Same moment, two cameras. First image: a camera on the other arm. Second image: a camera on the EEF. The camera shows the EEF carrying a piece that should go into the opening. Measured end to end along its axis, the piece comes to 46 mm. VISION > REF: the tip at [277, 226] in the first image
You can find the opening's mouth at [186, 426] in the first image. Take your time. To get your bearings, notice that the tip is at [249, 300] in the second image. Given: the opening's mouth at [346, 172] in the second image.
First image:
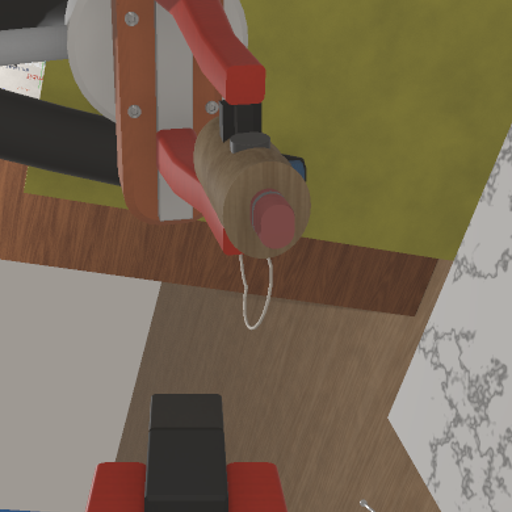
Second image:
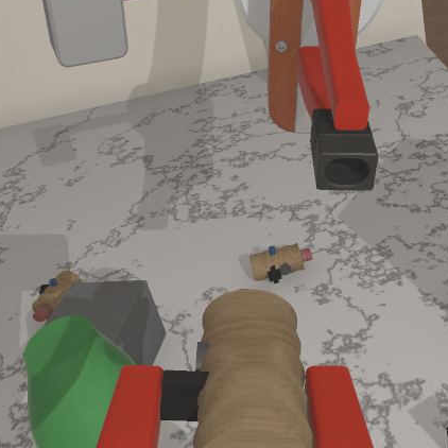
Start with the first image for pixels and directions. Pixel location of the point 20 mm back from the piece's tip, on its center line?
[253, 190]
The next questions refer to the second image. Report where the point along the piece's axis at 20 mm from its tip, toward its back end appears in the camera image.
[251, 359]
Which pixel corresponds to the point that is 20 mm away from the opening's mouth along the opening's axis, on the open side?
[357, 221]
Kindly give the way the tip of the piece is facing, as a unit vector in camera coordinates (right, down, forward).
[0.00, -0.41, 0.91]
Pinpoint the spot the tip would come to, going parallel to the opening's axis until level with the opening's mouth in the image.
[250, 222]
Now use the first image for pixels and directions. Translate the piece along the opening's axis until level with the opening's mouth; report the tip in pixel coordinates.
[297, 305]
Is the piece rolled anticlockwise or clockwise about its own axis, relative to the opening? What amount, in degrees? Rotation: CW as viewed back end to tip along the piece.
3° clockwise
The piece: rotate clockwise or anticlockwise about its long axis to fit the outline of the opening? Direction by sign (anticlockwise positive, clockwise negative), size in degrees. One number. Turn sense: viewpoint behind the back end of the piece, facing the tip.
3
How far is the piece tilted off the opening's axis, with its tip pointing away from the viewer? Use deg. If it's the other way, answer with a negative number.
-1
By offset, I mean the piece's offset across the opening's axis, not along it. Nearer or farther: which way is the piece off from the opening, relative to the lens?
Nearer
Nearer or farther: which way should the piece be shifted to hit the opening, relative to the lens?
Farther
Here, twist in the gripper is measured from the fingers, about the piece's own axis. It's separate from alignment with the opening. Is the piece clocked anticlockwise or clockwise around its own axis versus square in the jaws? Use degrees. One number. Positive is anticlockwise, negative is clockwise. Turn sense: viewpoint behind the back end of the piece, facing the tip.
-3
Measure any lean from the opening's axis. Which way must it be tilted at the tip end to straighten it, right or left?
left
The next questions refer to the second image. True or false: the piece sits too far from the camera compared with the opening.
True
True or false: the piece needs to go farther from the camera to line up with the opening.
False
